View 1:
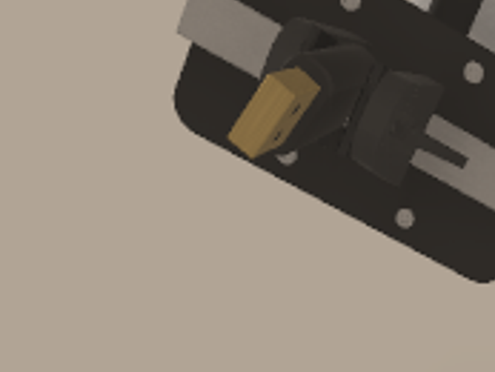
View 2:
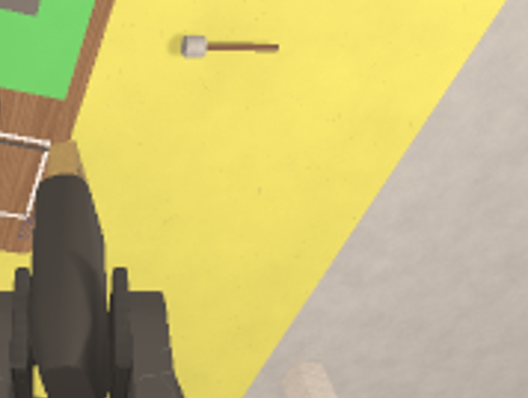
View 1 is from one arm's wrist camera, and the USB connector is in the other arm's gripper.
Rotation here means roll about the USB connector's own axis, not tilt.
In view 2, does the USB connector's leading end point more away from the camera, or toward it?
away
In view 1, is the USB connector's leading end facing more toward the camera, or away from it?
toward
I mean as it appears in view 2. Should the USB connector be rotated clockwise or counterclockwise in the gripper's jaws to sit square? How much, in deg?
clockwise, 14.2 degrees
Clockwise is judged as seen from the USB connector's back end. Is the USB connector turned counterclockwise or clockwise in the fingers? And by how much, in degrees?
counterclockwise, 14.2 degrees
